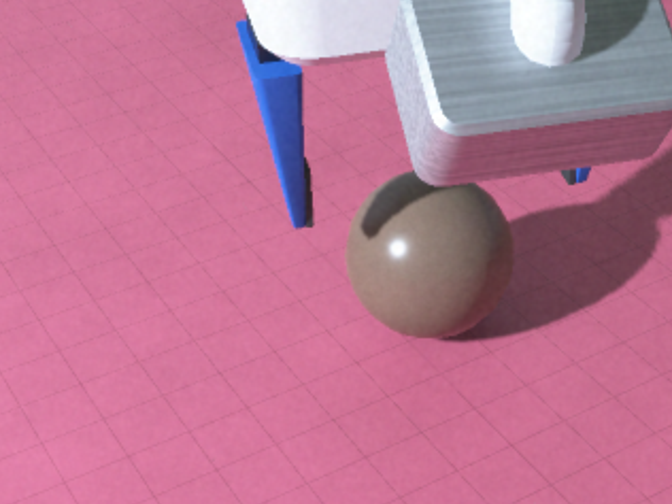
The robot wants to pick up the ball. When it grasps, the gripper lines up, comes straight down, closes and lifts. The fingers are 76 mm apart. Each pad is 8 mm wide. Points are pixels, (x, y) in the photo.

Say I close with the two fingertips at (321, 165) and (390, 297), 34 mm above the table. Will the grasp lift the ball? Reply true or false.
false
